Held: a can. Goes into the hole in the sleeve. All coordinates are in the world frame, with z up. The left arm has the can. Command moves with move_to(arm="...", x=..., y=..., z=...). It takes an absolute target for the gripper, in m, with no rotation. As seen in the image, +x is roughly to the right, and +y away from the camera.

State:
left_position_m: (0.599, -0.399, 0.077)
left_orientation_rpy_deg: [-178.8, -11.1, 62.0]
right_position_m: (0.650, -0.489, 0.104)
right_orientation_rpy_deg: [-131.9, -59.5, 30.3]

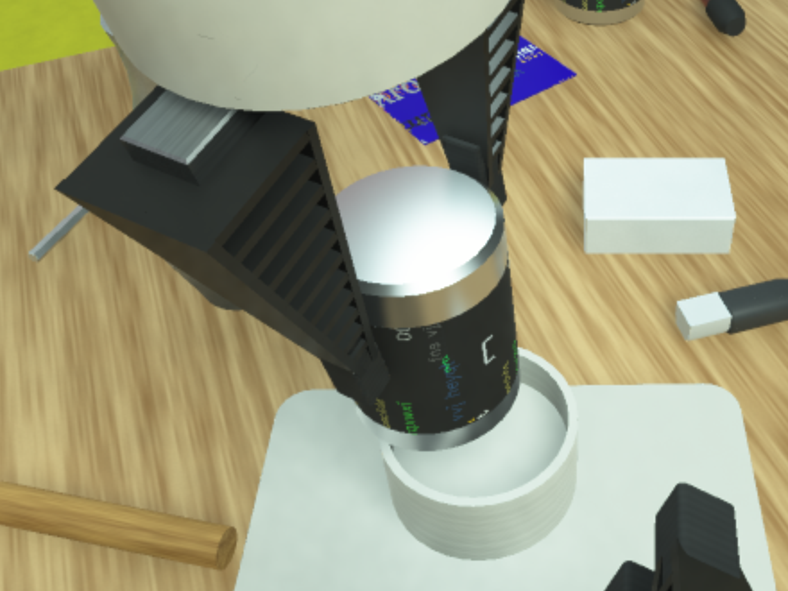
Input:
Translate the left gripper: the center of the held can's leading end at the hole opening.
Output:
move_to(arm="left", x=0.610, y=-0.405, z=0.070)
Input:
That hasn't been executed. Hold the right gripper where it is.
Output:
move_to(arm="right", x=0.650, y=-0.489, z=0.104)
